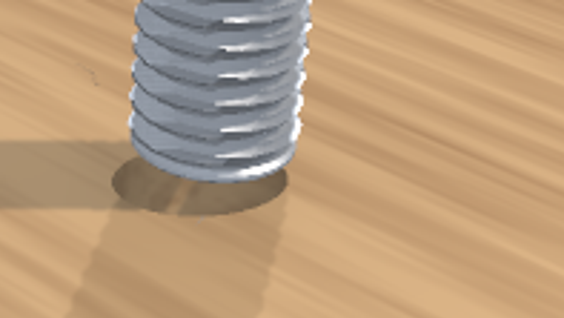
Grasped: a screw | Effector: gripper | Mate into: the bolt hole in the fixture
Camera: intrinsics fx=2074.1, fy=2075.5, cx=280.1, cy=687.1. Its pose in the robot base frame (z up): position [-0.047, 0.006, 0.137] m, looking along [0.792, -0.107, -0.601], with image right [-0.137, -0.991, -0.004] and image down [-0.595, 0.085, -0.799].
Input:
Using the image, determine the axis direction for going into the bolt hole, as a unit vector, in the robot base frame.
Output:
[0.00, 0.00, -1.00]

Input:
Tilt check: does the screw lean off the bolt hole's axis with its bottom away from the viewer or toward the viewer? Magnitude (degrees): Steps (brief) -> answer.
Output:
If it were straight, the screw would be seen about 68° from end-on
It's seen about 62° from end-on
Its tail end leans 68 - 62 = 6° toward the viewer, so its bottom points away from the viewer
=> 6 deg away

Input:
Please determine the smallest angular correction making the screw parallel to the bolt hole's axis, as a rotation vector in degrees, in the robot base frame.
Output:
[-5, 6, 0]

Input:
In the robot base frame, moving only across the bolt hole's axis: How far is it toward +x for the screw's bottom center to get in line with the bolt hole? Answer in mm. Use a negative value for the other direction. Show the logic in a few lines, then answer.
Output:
Move to the right ≈ -1.0 mm, along [-0.10, -1.00, 0.00]
Move away from the viewer ≈ -0.4 mm, along [1.00, -0.10, 0.00]
x: -1.0 × -0.1 + -0.4 × 1.0 = -0.3 mm
=> -0.3
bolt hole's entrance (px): [200, 179]
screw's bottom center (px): [213, 144]
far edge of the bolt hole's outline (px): [199, 144]
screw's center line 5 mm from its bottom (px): [218, 76]
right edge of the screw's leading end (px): [295, 149]
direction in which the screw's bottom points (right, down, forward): [-0.09, 0.74, 0.67]
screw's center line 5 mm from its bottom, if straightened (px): [211, 73]
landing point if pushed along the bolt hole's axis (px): [213, 176]
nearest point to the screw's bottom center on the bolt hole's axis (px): [199, 146]
